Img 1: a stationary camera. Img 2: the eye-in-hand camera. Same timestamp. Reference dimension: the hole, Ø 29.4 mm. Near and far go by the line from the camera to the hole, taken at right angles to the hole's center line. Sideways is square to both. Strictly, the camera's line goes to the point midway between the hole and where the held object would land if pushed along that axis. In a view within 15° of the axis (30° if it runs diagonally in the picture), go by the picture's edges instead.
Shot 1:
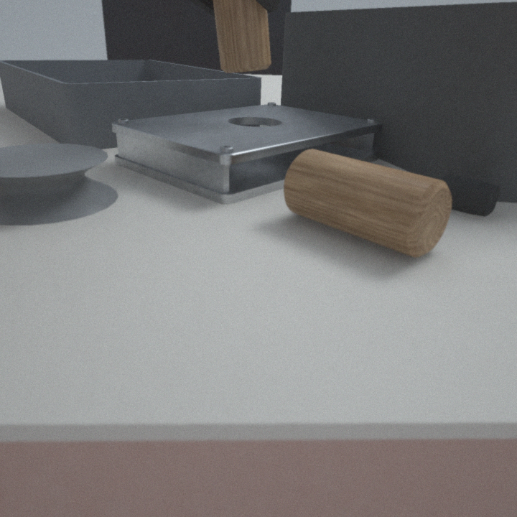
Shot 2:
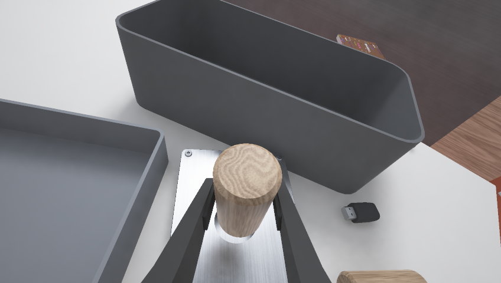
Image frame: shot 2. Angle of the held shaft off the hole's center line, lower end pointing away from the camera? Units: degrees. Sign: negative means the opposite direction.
6
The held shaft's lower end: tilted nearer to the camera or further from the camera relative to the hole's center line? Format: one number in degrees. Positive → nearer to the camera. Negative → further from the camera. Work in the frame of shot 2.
-6
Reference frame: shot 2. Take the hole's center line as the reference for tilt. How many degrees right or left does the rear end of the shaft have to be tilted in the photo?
4° right.
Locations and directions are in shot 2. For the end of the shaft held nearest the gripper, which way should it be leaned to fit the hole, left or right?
right
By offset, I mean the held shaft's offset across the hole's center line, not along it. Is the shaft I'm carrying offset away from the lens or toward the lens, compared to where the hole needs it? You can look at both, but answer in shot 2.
It's offset toward the lens.
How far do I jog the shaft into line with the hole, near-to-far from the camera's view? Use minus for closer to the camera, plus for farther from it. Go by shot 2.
+6 mm
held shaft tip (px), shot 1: [246, 70]
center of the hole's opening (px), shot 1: [254, 121]
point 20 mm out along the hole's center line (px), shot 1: [256, 82]
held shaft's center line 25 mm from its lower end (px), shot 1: [241, 15]
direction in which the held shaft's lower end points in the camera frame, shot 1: [0.09, 0.91, 0.41]
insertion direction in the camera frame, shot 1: [-0.03, 0.90, 0.44]
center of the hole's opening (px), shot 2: [236, 220]
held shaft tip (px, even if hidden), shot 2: [239, 214]
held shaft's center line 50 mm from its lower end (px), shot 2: [247, 175]
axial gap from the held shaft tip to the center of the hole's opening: 2.6 cm
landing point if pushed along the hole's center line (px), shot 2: [233, 228]
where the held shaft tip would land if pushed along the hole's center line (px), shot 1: [245, 122]
